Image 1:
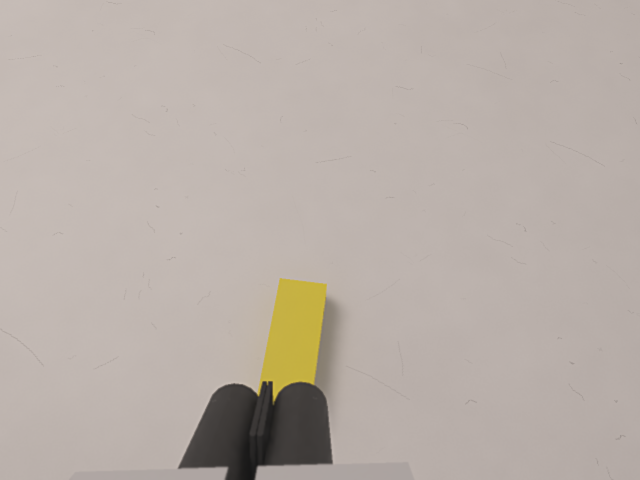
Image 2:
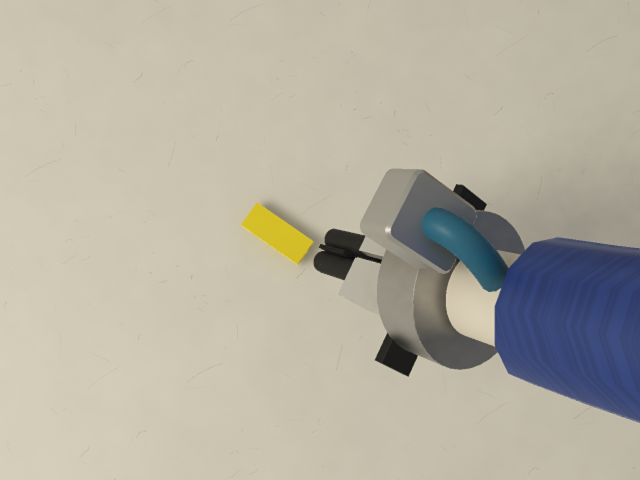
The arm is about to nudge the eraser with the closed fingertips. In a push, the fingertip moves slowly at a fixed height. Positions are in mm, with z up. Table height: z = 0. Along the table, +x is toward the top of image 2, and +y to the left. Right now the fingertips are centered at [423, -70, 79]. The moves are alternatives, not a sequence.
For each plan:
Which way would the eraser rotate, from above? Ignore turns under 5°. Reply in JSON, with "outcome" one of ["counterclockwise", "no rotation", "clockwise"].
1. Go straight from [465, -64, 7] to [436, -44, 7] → {"outcome": "clockwise"}
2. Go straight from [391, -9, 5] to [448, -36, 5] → {"outcome": "counterclockwise"}
